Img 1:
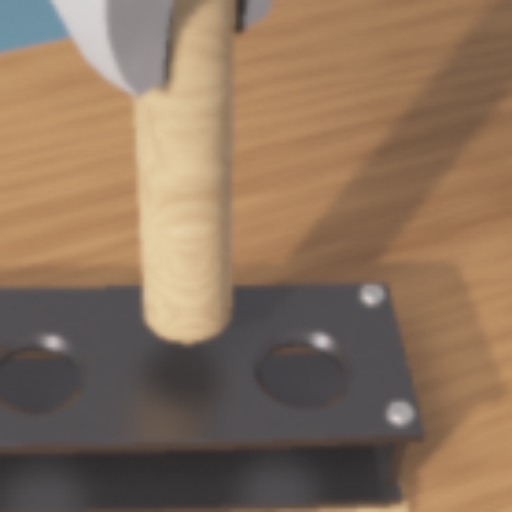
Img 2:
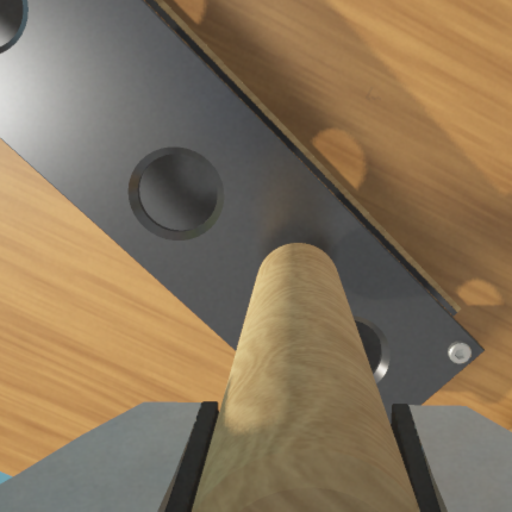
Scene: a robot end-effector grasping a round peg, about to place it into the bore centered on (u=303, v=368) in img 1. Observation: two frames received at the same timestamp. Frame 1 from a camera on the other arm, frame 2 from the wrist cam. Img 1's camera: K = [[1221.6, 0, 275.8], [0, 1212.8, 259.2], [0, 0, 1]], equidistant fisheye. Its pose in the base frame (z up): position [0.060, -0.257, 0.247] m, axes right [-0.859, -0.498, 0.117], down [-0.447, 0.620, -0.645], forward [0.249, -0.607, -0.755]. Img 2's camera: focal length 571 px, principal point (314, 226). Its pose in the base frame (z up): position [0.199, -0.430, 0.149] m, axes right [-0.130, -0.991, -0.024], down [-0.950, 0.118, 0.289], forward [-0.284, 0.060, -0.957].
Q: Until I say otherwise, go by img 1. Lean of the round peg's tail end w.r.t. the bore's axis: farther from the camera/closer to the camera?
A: farther
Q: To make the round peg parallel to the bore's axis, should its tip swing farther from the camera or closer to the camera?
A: farther
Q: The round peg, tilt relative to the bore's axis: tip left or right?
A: right
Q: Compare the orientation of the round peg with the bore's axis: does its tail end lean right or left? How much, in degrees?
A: 5° left
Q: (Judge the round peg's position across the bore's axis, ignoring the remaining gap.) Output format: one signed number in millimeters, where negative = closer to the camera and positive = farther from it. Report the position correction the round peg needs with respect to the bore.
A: -2.4
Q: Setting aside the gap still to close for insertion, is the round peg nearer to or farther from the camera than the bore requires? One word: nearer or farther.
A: farther
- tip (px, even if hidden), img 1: (188, 316)
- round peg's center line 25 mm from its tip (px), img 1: (186, 238)
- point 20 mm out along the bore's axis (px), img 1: (313, 314)
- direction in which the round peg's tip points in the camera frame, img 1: [-0.03, 0.75, 0.66]
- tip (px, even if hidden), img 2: (297, 281)
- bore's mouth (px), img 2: (346, 356)
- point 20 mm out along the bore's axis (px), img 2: (353, 392)
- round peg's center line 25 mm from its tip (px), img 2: (298, 309)
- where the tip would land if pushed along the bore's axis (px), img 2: (297, 268)
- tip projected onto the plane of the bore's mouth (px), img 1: (185, 345)
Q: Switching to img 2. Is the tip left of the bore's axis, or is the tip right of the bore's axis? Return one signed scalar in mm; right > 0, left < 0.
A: -10.3
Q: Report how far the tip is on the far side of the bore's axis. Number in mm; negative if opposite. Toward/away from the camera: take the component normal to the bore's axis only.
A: -27.6
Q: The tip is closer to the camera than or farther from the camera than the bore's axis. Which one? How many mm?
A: 27.6 mm closer
